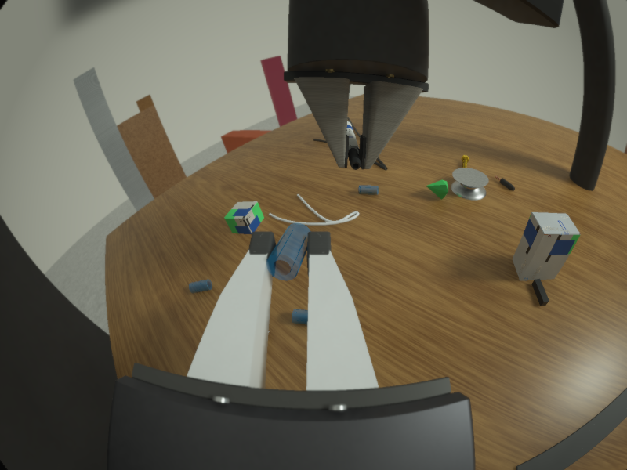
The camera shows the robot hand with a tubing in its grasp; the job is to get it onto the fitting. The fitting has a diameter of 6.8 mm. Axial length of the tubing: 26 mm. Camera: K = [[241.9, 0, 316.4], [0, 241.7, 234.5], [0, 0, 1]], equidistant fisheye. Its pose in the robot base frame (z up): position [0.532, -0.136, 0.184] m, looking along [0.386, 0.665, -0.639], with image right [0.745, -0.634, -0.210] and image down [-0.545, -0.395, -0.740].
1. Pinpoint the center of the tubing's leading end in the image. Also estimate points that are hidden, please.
[298, 234]
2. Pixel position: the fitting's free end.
[355, 165]
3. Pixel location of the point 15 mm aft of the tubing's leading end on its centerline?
[289, 252]
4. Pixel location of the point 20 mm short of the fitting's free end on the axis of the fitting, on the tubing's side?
[359, 182]
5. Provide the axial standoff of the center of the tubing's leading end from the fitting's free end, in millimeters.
46.3 mm
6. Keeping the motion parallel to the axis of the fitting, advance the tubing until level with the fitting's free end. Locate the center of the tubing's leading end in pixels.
[306, 184]
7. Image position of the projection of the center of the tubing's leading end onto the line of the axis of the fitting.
[365, 212]
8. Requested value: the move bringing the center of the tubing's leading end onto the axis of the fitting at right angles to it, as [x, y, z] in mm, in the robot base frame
[23.4, -21.8, 7.4]
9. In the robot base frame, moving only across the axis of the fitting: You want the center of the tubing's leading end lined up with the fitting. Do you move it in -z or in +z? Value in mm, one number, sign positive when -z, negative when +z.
-7.4
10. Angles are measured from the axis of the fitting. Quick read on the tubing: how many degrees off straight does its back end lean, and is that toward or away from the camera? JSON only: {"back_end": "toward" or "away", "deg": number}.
{"back_end": "toward", "deg": 12.7}
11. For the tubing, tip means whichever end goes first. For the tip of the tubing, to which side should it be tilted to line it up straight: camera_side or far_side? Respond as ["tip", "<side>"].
["tip", "camera_side"]
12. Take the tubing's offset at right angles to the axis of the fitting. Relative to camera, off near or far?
Far
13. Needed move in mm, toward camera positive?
12.6 mm
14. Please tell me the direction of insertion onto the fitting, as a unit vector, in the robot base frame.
[0.68, 0.73, 0.01]
